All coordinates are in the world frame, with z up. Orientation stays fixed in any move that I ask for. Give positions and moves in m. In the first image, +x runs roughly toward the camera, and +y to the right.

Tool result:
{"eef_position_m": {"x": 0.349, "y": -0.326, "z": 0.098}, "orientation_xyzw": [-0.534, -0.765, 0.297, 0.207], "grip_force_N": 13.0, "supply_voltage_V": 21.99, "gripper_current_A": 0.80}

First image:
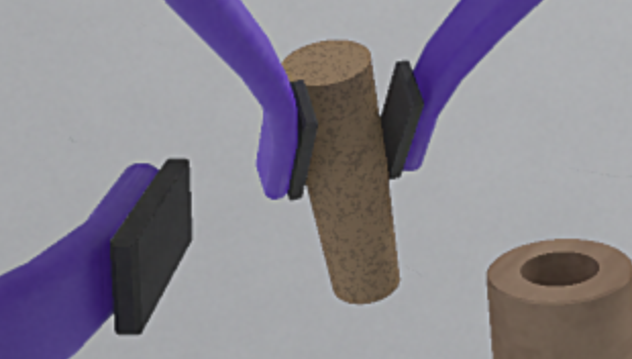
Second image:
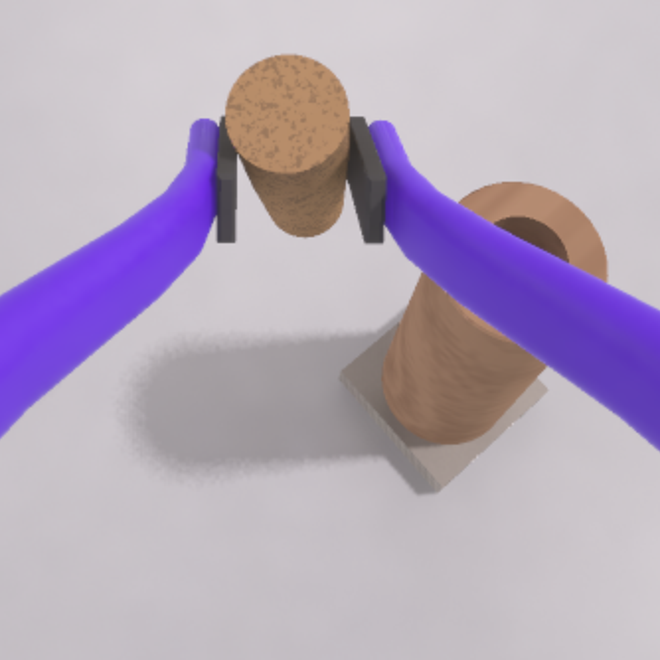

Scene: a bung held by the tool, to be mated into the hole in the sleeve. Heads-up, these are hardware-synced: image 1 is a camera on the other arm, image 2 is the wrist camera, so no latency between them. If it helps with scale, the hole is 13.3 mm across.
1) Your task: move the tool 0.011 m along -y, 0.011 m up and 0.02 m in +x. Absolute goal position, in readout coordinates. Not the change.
{"x": 0.369, "y": -0.337, "z": 0.109}
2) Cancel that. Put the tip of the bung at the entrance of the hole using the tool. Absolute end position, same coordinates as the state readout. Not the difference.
{"x": 0.346, "y": -0.294, "z": 0.097}
